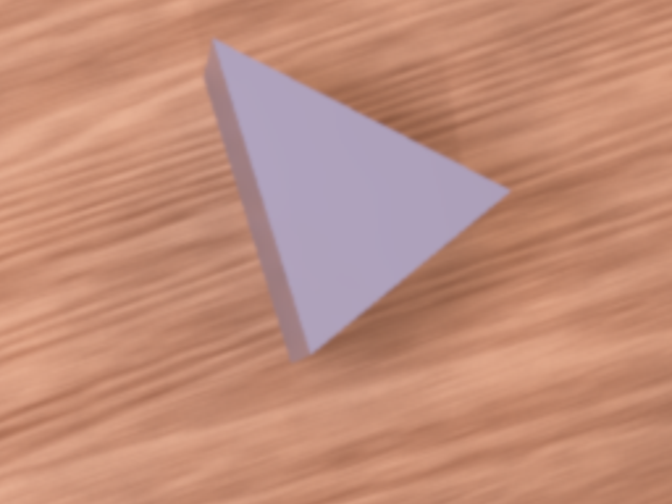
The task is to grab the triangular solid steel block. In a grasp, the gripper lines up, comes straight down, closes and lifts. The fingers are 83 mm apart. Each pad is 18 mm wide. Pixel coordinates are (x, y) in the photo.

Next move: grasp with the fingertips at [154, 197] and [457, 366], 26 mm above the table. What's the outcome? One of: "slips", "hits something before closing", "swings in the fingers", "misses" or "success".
slips
